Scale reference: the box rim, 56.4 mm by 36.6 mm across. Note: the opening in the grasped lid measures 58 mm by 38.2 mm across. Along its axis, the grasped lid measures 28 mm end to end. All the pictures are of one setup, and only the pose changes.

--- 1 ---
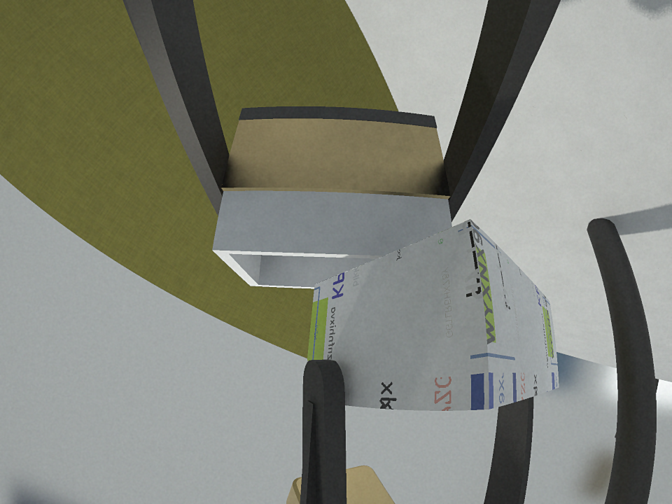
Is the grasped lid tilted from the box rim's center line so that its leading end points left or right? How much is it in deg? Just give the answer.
Right, 1°

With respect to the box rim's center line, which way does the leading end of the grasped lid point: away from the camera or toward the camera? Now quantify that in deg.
Away, 8°

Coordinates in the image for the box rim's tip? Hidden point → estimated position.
(333, 275)

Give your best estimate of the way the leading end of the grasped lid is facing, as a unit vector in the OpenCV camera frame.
[0.07, -0.89, 0.46]

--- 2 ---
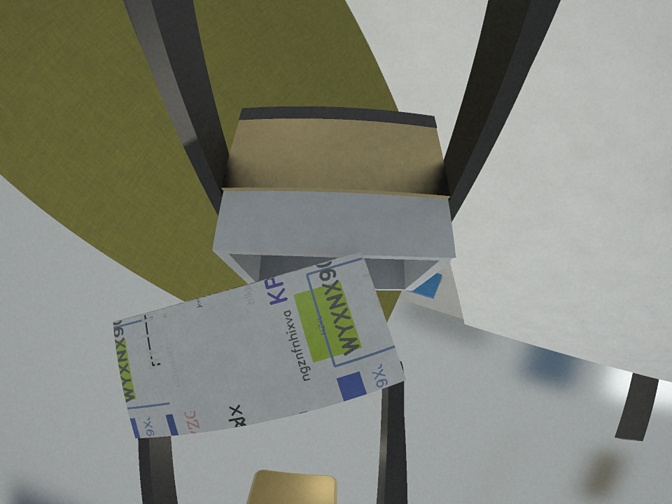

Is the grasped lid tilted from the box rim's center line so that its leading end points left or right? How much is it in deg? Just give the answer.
Left, 18°

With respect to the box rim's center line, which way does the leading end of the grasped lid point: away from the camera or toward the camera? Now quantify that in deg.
Away, 4°

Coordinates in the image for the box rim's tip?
(333, 275)

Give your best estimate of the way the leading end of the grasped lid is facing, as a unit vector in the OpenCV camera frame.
[-0.30, -0.90, 0.33]

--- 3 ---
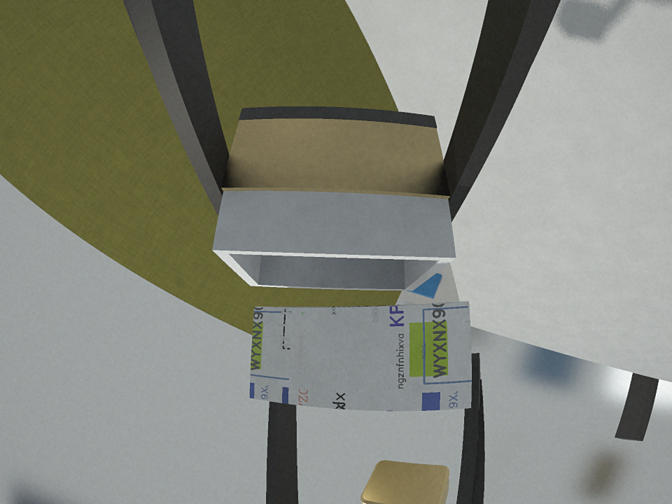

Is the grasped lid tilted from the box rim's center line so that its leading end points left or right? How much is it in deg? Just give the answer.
0°

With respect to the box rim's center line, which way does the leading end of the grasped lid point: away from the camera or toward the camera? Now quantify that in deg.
0°

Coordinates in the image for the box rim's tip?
(333, 275)

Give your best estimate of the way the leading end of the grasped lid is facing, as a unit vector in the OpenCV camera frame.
[0.03, -0.94, 0.33]

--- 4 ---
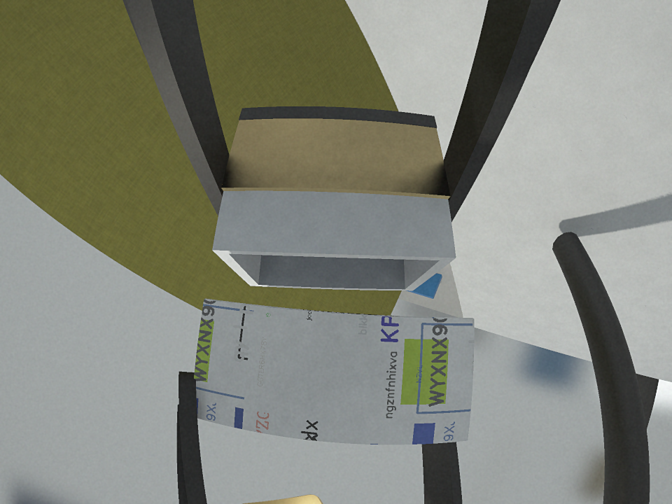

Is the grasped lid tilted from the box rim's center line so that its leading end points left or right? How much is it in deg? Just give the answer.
Right, 3°

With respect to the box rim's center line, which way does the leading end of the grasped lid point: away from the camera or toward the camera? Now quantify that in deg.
0°

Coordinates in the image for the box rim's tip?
(333, 275)

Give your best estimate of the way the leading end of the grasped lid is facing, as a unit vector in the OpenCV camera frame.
[0.08, -0.94, 0.33]

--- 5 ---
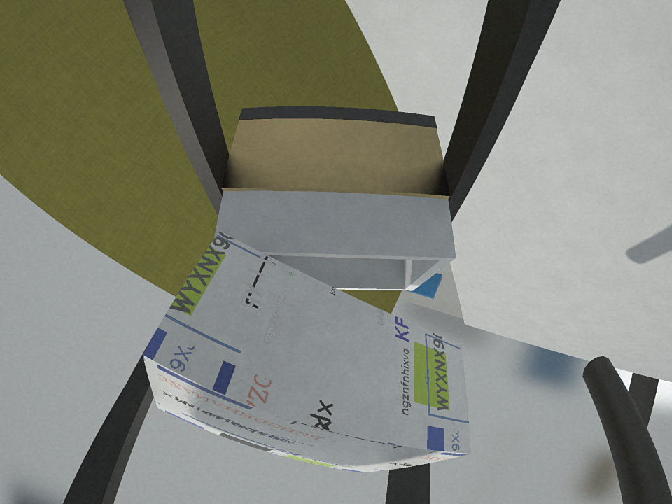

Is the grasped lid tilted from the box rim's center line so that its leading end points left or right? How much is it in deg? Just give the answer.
Right, 8°

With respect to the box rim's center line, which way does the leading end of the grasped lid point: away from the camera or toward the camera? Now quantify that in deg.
Away, 30°

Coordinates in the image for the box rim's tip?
(333, 275)

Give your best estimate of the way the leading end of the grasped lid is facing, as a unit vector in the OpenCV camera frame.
[0.14, -0.64, 0.76]

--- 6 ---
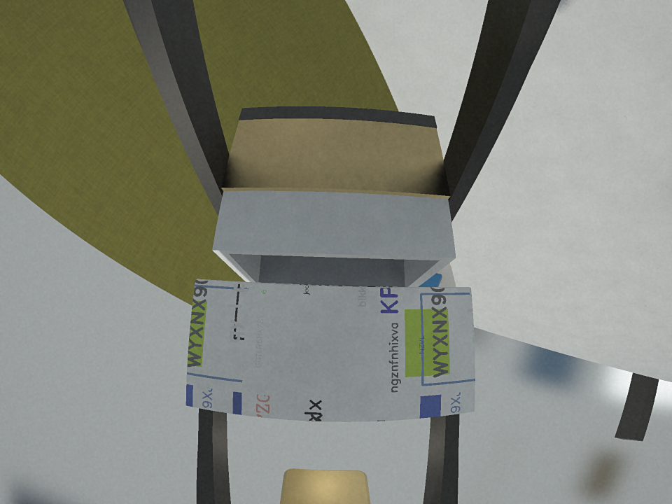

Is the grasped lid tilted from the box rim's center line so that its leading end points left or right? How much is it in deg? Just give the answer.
0°

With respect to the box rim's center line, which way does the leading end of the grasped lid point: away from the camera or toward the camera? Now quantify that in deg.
0°

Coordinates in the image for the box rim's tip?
(333, 275)

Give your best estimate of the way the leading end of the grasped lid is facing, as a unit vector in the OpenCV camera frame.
[0.02, -0.94, 0.33]

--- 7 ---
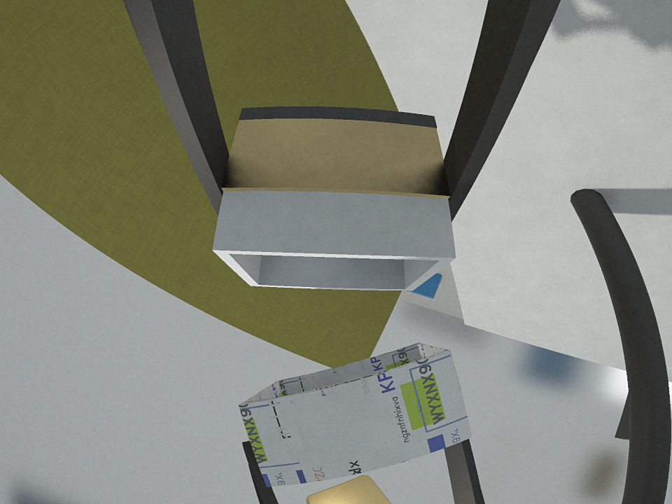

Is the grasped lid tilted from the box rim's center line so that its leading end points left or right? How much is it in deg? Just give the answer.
Left, 17°

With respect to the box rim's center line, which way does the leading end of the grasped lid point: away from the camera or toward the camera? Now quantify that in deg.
Toward, 4°

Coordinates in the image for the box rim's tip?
(333, 275)

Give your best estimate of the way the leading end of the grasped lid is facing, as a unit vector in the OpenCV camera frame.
[-0.27, -0.93, 0.26]

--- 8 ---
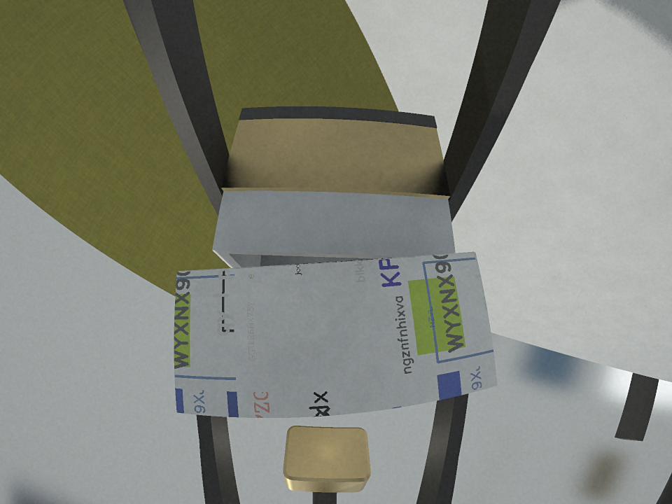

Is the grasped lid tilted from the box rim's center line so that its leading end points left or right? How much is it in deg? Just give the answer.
Left, 6°

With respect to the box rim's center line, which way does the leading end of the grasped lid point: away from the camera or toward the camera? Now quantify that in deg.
Away, 1°

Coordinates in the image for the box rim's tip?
(333, 275)

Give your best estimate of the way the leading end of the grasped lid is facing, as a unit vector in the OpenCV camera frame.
[-0.08, -0.93, 0.35]
